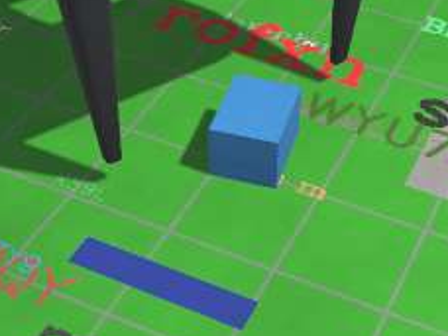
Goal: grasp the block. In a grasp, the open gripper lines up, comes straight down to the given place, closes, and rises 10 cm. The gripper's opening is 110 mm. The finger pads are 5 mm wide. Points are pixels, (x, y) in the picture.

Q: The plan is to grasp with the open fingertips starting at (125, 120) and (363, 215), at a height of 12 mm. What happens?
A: It slips out as the fingers close.
